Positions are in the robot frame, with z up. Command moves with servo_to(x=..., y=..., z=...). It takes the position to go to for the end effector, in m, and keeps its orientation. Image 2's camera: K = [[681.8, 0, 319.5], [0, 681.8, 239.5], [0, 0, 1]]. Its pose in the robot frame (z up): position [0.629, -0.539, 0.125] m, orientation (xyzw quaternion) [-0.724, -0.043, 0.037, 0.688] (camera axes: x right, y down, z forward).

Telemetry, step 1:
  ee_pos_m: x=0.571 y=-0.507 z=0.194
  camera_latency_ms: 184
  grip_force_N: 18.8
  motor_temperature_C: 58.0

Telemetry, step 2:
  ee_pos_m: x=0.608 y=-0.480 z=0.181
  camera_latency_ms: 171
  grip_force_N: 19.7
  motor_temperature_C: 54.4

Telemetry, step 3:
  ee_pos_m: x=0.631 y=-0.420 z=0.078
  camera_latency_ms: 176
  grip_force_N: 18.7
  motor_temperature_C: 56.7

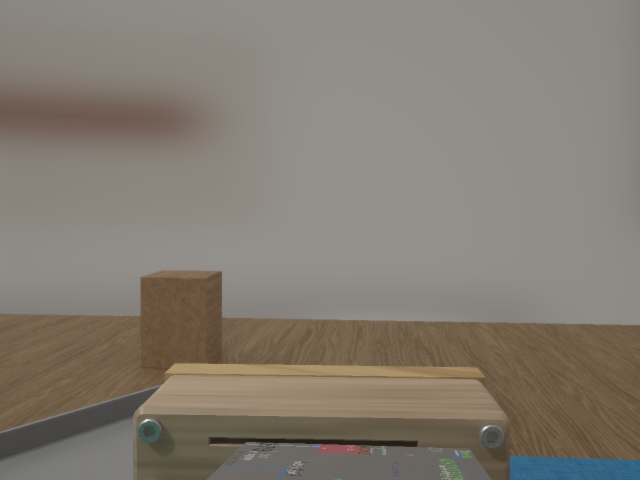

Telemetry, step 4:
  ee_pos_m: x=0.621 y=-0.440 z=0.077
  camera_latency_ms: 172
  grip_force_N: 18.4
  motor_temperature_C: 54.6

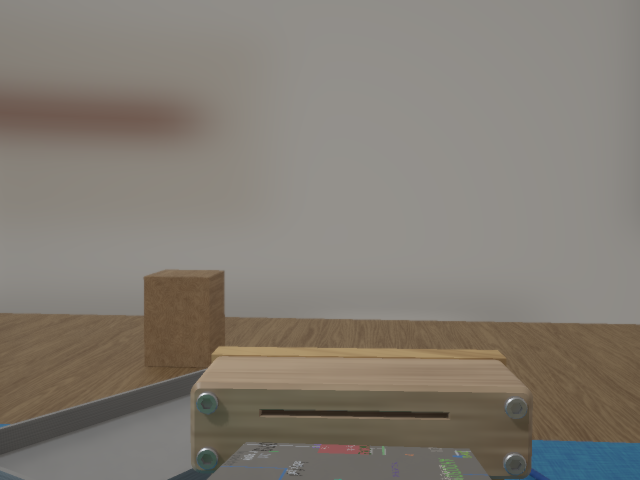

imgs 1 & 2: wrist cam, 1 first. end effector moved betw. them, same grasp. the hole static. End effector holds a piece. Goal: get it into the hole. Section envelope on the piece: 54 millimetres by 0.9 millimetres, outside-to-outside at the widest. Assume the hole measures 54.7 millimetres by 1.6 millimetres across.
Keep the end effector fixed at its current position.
servo_to(x=0.621, y=-0.440, z=0.077)
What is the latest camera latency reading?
172 ms
